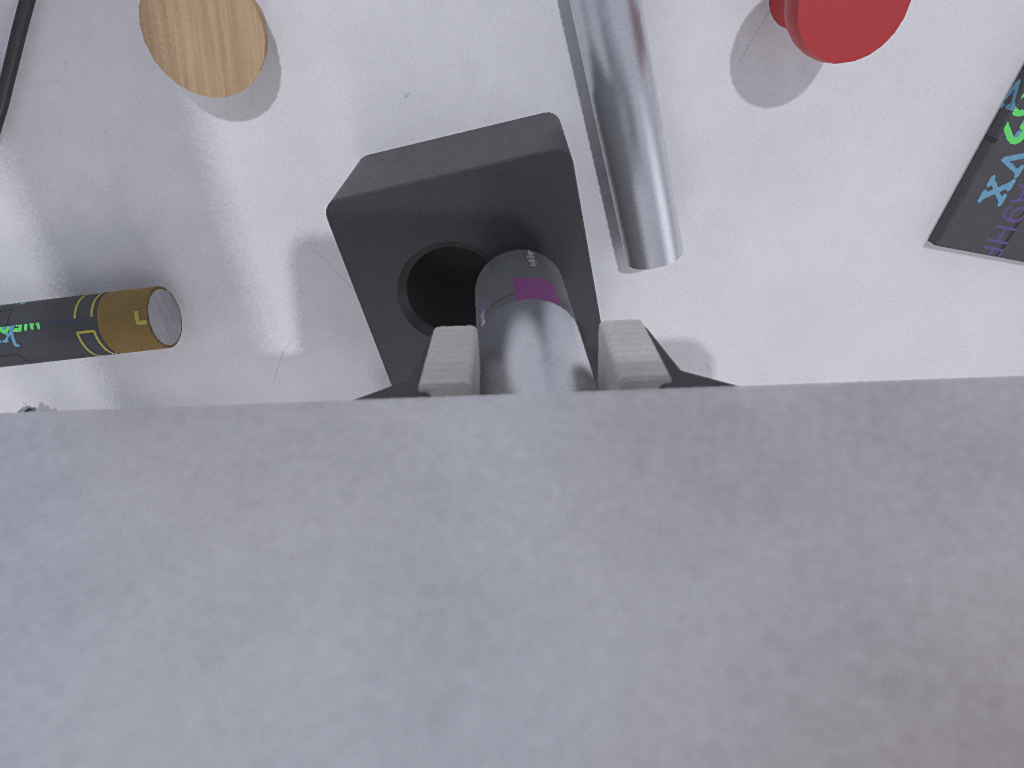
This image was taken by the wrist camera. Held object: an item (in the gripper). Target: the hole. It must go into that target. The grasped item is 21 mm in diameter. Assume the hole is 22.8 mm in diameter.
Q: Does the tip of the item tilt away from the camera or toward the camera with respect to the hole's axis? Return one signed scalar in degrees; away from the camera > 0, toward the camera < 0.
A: 0.6

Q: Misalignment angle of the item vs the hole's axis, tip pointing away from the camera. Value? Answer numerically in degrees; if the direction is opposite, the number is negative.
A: 0.6

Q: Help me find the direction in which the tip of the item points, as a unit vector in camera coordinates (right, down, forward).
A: [-0.06, -0.54, 0.84]

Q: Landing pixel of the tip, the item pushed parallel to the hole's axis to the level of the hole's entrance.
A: (519, 287)

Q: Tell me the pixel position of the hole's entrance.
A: (452, 294)

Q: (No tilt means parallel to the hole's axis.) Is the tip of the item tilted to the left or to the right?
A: The tip is tilted to the left.

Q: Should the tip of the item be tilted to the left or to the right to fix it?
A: The tip should be tilted to the right.

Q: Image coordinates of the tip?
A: (519, 291)

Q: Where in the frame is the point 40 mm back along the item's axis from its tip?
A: (535, 381)

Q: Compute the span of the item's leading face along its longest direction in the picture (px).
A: 89 px

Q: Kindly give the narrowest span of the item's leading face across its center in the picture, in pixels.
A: 81 px

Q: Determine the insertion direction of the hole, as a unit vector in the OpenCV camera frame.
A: [-0.01, -0.54, 0.84]

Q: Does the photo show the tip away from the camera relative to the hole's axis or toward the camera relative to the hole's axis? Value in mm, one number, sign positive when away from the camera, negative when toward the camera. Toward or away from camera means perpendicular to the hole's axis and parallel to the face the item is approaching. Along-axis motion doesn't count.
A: -3.0

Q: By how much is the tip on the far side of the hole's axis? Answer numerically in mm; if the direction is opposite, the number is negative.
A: -3.0
